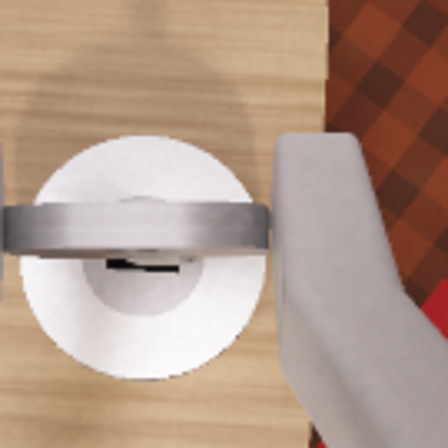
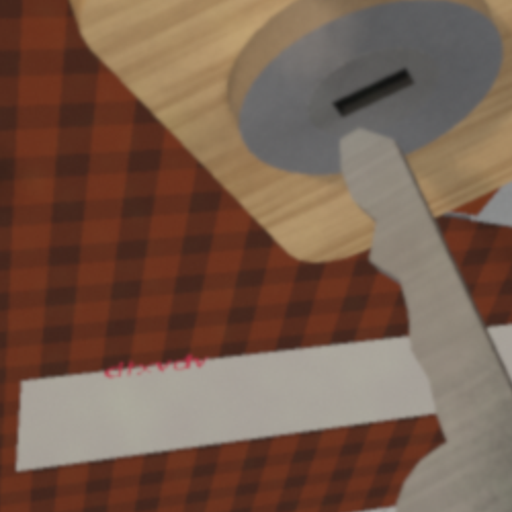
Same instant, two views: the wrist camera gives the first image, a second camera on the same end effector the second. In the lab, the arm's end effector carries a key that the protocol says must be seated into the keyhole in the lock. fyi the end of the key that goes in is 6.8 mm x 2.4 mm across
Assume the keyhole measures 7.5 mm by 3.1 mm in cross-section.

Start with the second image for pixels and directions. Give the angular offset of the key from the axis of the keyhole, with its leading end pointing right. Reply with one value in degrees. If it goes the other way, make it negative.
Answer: -3

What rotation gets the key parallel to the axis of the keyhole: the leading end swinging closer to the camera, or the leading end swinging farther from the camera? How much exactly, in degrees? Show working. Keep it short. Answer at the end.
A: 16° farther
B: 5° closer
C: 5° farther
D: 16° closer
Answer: Leading end at (354, 140)
30 mm back along its center line: (478, 408)
If it were straight, that would be at (468, 426)
The difference has a component of 11.5 px closer to the camera
At about 4.08 px/mm, that's 11.5 / 4.08 = 2.8 mm
Its back end leans asin(2.8 / 30) = 5° that way, so its leading end points farther from the camera
=> B

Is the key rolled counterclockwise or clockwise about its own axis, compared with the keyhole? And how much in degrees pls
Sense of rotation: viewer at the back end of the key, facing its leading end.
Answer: counterclockwise, 3°
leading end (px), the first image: (174, 253)
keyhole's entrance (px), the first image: (143, 256)
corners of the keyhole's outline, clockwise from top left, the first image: (108, 239), (180, 243), (178, 273), (106, 269)
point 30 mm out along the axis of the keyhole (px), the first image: (135, 214)
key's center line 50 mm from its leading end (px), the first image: (129, 226)
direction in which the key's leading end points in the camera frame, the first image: [0.08, 0.04, 1.00]
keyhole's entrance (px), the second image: (373, 92)
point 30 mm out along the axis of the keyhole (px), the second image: (488, 373)
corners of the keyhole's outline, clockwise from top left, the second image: (331, 102), (405, 67), (415, 83), (342, 117)
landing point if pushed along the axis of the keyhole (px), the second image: (341, 107)
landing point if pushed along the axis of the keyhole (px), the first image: (174, 258)

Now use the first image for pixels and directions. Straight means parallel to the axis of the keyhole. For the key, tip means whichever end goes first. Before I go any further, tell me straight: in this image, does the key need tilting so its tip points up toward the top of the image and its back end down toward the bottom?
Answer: No

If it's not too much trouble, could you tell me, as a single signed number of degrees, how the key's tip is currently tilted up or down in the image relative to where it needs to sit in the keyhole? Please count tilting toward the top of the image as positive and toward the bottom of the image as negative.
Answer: +5°

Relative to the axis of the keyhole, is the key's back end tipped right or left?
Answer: left
